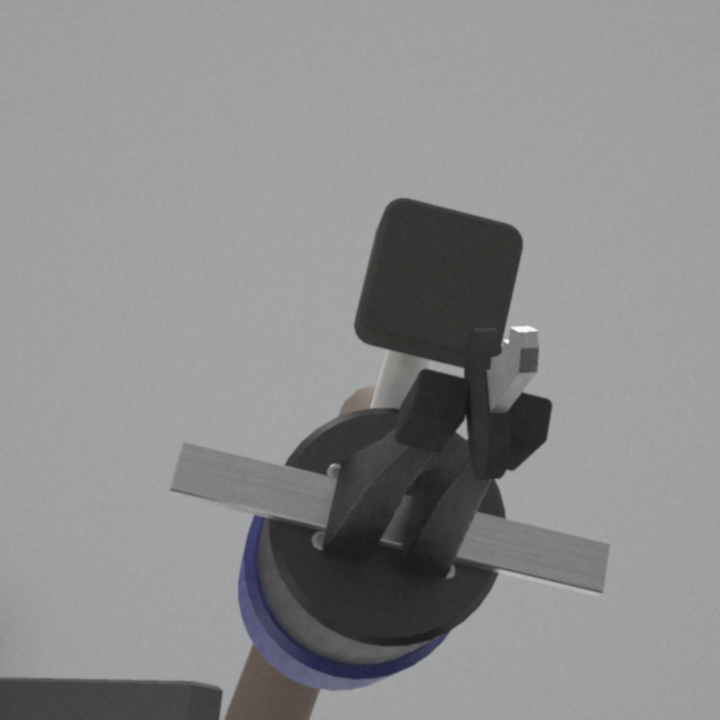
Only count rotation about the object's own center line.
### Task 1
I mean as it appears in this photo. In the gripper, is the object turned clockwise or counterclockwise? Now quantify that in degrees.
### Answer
Counterclockwise, 16°

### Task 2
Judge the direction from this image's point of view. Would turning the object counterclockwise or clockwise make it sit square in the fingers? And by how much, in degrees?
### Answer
Clockwise, 16°

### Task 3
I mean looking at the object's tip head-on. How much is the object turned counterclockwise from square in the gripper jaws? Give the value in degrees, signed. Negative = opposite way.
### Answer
16
